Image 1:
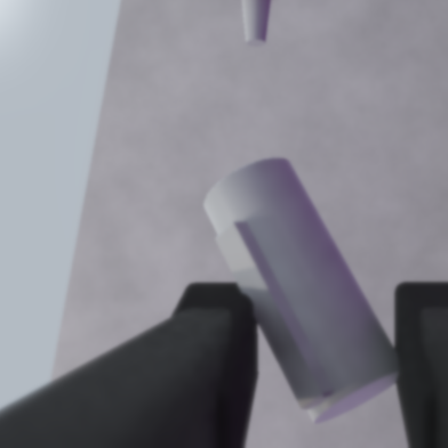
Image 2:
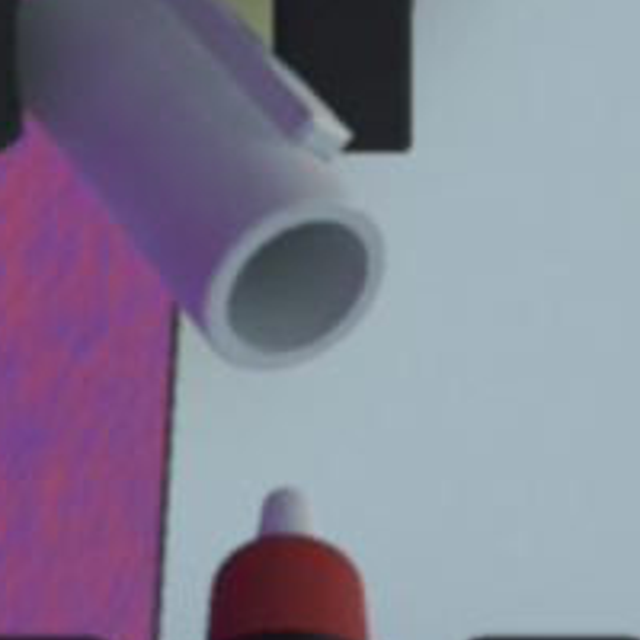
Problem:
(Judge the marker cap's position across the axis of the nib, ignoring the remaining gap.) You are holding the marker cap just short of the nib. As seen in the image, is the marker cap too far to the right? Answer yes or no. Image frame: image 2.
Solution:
Yes

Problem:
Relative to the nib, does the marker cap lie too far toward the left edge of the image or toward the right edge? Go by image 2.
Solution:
It lies too far toward the right edge.

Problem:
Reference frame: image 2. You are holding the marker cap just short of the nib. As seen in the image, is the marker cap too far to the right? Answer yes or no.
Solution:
Yes

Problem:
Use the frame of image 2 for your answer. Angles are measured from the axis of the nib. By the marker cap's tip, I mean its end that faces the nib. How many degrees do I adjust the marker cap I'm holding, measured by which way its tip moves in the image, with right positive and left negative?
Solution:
-27.5°

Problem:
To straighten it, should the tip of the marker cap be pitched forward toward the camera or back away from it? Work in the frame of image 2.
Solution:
The tip should be pitched forward toward the camera.

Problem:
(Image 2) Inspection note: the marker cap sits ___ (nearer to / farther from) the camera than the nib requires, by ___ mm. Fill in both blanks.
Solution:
Nearer to, 2.3 mm

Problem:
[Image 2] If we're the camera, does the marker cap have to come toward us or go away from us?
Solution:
away from us
